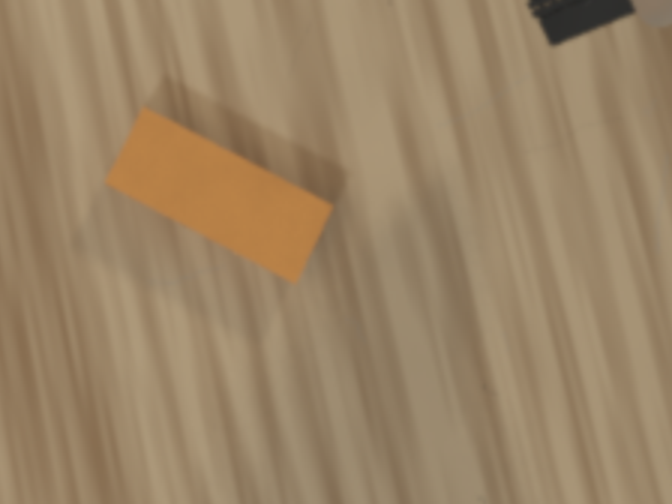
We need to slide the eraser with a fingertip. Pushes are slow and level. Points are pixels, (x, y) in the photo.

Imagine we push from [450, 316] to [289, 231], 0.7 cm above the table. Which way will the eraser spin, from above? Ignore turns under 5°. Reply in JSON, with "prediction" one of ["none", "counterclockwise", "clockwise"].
{"prediction": "none"}
